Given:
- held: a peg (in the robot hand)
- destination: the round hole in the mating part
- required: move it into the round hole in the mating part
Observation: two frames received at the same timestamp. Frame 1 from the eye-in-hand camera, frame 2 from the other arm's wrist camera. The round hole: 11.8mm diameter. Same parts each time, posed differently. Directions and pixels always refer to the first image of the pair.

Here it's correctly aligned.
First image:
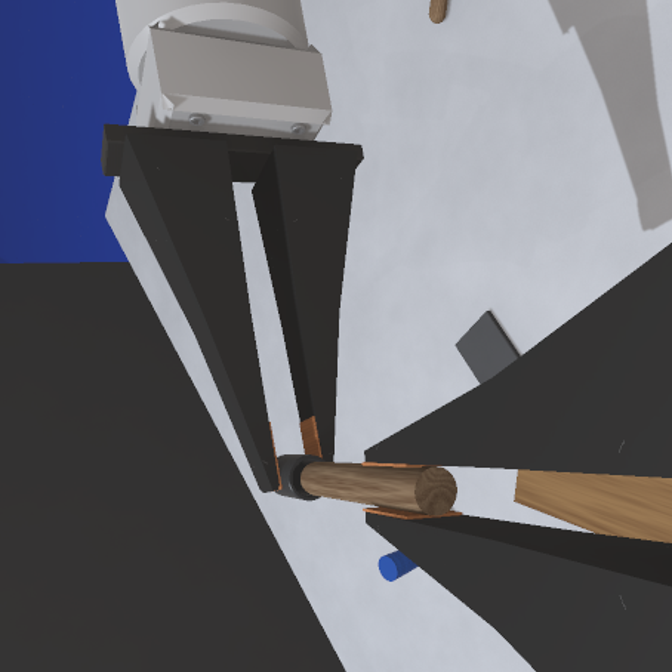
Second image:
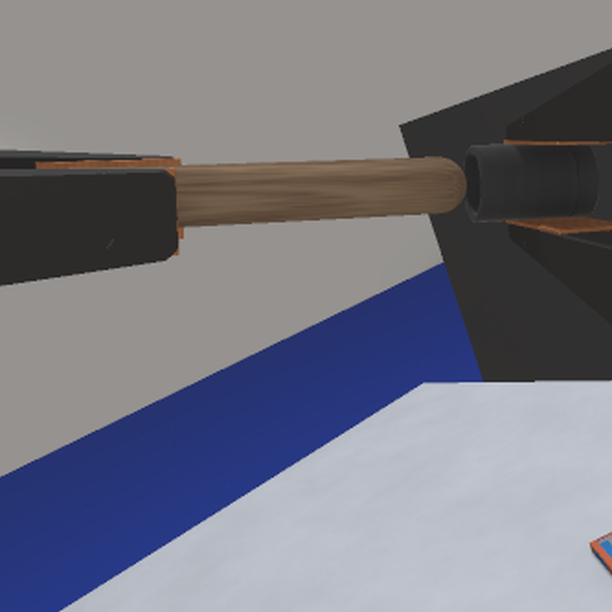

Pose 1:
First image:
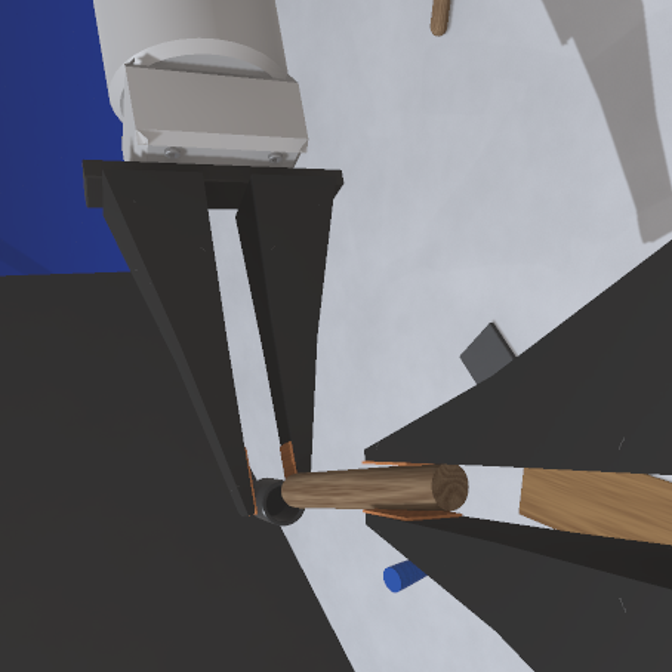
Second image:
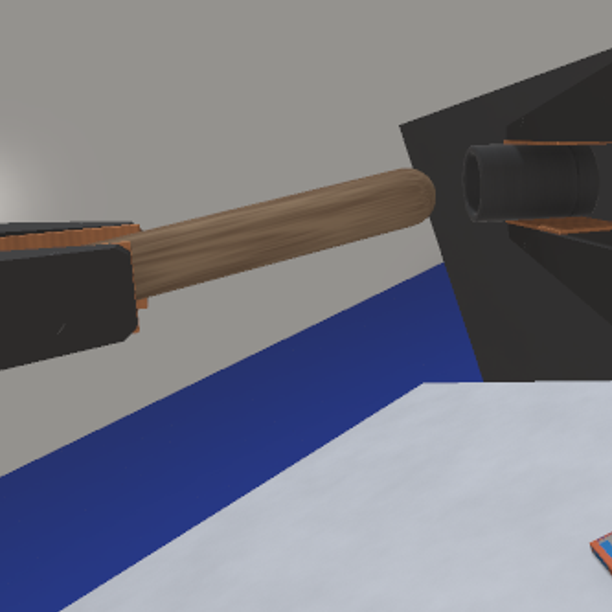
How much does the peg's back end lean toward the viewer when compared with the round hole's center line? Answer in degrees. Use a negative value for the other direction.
-10
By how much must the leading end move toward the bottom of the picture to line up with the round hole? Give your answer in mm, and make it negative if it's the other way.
4.5

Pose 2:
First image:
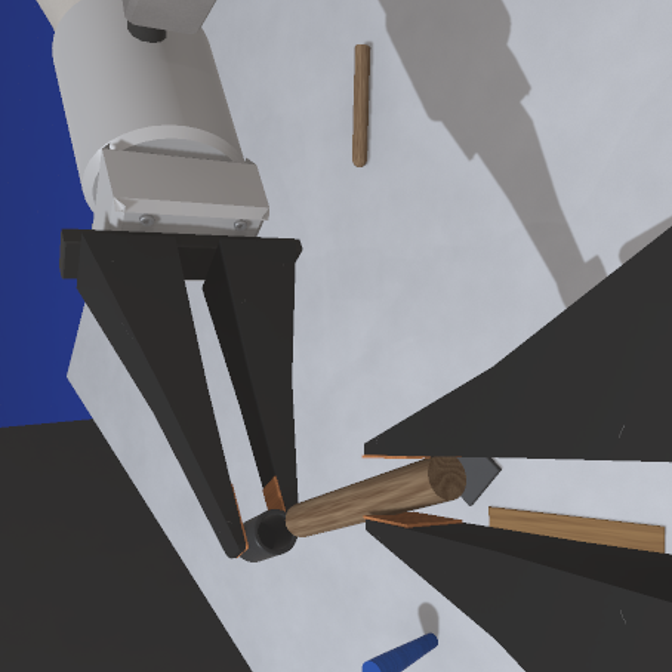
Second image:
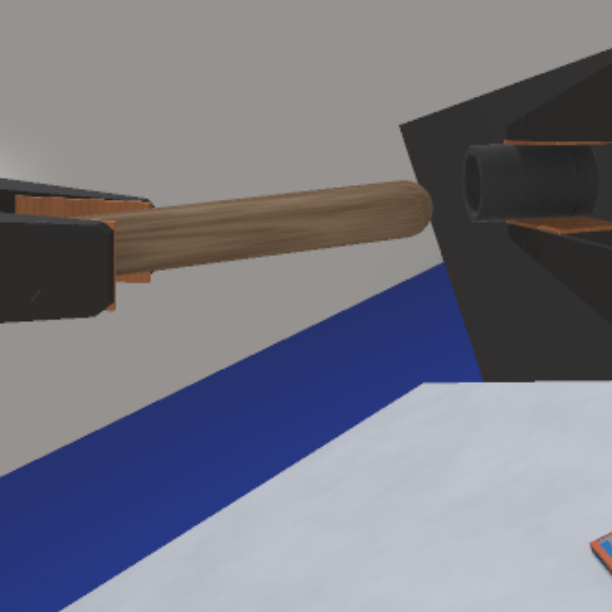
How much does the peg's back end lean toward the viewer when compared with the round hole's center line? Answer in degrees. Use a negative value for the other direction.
-4
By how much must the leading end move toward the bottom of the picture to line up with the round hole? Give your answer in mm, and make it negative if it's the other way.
0.5

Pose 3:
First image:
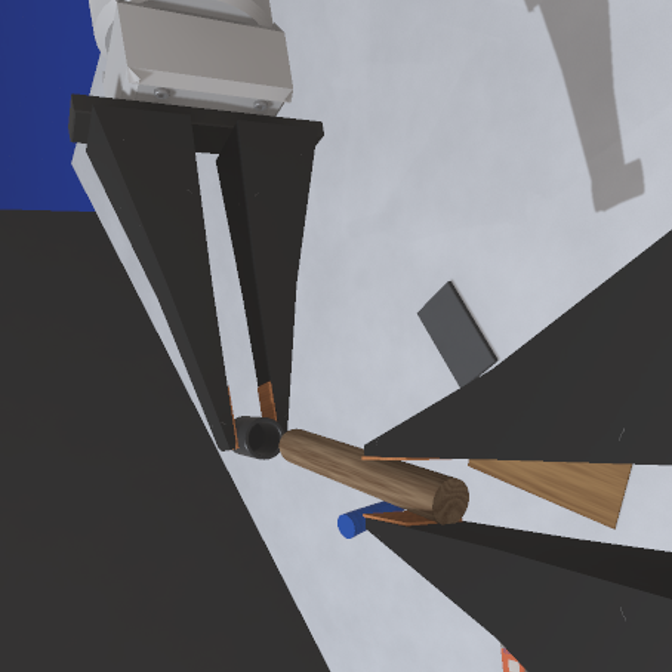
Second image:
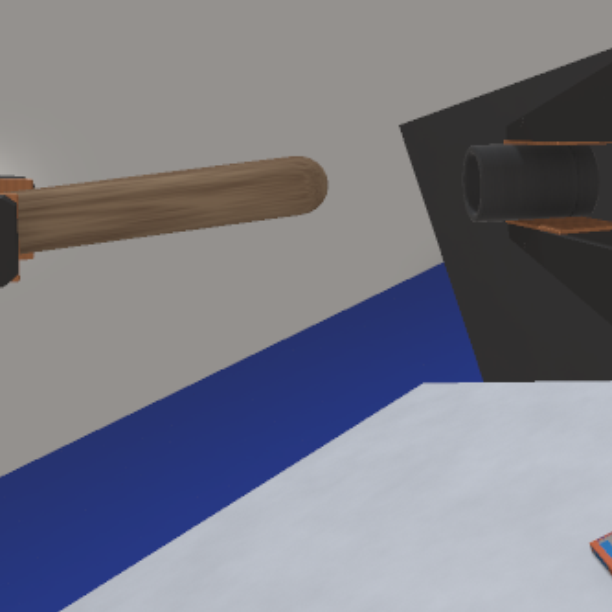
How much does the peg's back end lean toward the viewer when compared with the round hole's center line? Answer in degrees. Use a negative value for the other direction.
-8
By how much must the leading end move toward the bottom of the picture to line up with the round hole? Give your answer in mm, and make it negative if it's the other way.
-0.3

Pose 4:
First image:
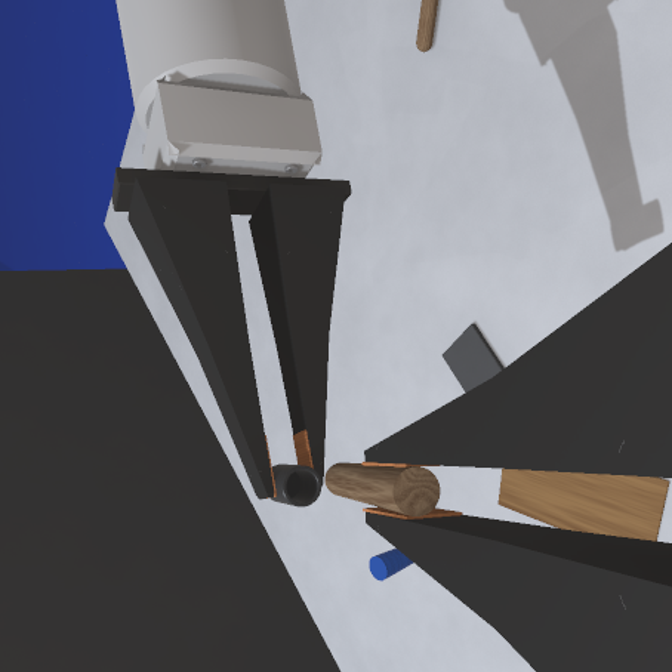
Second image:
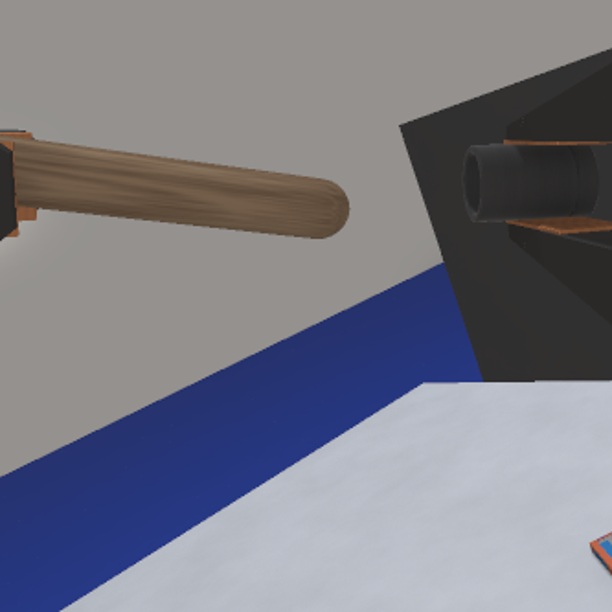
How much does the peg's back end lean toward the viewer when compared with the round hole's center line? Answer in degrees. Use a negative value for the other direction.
10
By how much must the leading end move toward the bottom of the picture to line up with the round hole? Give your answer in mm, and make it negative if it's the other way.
4.0
